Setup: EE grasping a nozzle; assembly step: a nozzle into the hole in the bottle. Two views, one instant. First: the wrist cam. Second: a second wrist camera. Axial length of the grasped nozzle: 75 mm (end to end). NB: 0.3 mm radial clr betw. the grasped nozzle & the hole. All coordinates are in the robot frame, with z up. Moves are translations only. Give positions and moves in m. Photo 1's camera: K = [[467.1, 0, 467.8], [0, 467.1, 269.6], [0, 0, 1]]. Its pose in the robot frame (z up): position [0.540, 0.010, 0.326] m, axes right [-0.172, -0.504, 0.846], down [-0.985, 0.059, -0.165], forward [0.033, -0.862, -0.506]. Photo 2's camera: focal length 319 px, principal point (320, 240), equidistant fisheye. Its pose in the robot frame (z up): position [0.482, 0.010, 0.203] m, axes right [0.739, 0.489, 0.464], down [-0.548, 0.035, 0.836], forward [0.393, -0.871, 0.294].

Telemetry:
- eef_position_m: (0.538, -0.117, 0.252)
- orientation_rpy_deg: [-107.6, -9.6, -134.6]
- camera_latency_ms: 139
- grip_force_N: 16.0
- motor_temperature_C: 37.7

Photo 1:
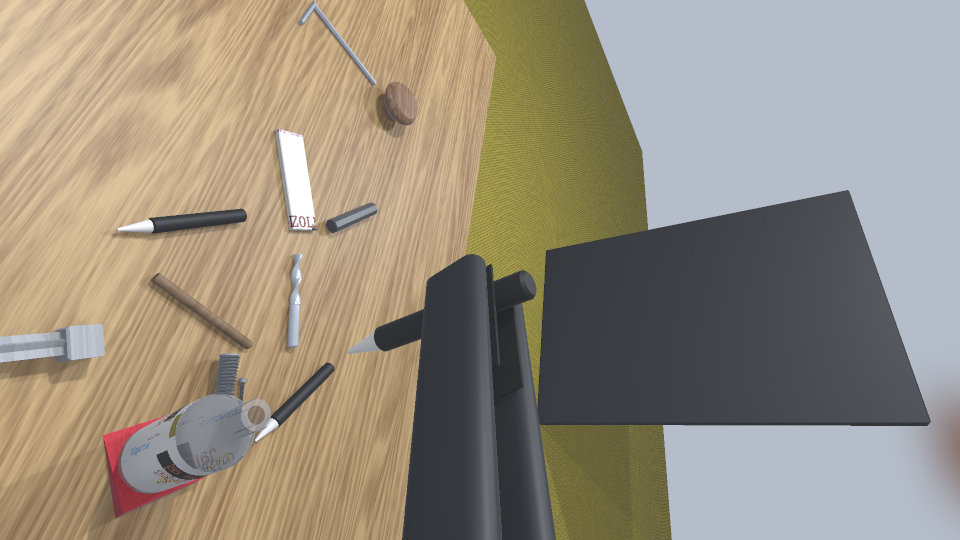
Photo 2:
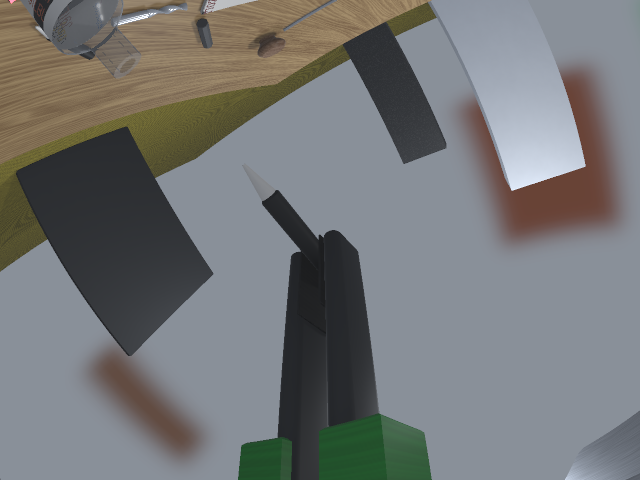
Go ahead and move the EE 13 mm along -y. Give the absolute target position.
(0.538, -0.130, 0.252)
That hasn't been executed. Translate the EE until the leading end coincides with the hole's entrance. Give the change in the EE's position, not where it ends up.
(-0.022, 0.000, -0.060)
